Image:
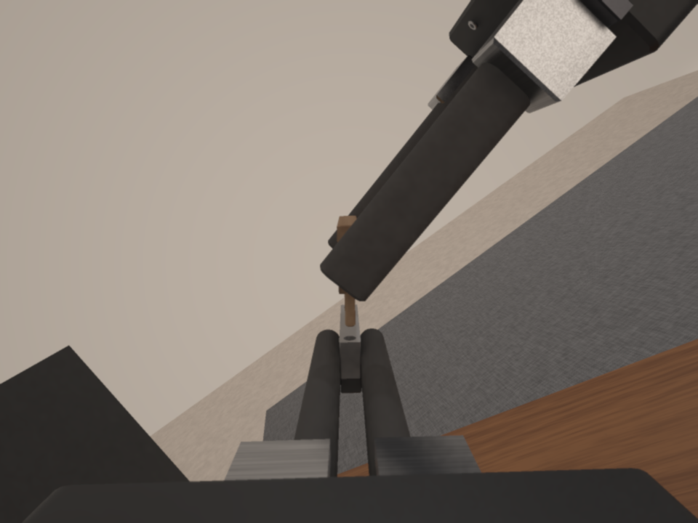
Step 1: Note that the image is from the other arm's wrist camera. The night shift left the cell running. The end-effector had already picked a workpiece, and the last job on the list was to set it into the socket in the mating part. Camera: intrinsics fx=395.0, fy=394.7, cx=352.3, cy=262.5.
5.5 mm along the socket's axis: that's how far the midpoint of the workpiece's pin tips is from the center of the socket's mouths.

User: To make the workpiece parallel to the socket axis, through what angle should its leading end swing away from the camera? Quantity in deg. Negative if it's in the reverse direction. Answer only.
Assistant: 0.4

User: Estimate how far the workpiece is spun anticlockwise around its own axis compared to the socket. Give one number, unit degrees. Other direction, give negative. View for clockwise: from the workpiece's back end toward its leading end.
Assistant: 0.0

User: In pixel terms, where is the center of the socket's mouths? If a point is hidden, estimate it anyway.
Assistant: (349, 320)

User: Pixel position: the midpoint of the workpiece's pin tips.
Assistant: (349, 310)

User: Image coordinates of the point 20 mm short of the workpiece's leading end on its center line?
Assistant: (349, 269)

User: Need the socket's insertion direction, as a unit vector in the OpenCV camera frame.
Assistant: [0.02, 0.98, 0.19]

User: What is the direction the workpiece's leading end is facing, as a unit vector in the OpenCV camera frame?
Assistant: [0.02, 0.98, 0.19]

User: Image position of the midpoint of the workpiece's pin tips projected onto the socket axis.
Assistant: (349, 310)

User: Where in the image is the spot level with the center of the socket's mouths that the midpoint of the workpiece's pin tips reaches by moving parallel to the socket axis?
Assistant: (350, 320)
